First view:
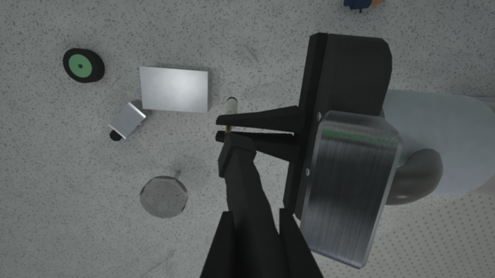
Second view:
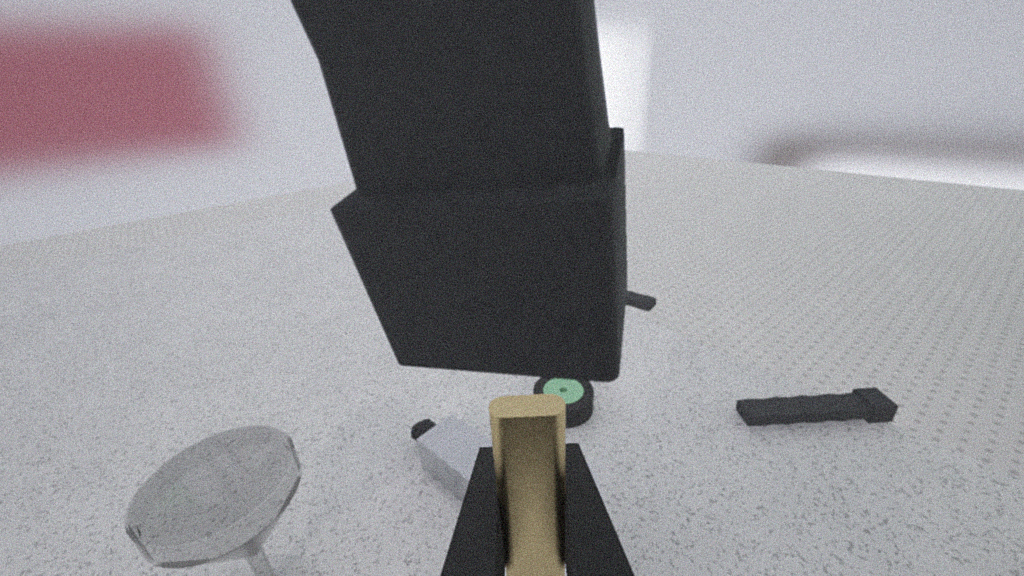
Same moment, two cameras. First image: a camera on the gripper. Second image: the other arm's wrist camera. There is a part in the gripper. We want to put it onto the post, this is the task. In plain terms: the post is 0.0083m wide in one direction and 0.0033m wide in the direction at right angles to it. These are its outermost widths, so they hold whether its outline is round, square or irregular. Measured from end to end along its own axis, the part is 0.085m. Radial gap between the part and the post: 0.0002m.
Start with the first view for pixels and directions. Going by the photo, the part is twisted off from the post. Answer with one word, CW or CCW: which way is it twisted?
CW
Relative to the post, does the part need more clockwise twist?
No.
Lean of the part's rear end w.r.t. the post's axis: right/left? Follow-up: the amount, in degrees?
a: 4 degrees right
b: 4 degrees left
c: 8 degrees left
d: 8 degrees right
d
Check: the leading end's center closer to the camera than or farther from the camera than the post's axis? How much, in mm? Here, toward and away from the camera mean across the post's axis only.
0.3 mm farther
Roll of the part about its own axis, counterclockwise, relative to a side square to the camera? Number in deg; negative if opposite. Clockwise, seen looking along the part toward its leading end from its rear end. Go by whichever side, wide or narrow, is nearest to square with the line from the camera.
-30
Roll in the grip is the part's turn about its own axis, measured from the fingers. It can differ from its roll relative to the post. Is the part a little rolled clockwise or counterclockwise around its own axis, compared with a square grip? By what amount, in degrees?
25 degrees clockwise
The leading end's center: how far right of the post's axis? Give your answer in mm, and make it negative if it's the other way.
+4.2
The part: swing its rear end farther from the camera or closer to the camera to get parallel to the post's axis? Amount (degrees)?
6 degrees closer
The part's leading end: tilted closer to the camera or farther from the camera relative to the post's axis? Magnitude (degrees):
6 degrees closer
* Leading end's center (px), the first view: (234, 149)
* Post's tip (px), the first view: (227, 139)
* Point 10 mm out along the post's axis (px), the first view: (226, 146)
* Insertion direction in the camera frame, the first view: [-0.04, -0.34, 0.94]
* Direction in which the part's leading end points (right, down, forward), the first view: [-0.16, -0.45, 0.88]
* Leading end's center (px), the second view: (518, 321)
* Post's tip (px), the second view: (526, 405)
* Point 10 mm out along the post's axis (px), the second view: (522, 326)
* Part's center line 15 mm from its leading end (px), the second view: (481, 145)
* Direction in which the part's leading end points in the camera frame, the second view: [0.17, 0.81, 0.56]
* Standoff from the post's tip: 13.2 mm
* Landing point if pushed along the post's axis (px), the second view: (524, 435)
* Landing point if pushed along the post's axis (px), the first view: (234, 140)
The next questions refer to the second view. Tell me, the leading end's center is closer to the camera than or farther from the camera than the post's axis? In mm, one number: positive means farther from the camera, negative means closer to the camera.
-4.2
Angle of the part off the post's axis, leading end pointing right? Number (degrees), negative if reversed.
+7
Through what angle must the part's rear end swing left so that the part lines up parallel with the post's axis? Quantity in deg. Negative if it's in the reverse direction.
-7
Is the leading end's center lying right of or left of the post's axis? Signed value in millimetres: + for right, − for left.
-0.4
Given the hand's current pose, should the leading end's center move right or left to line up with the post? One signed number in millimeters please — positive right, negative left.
+0.4
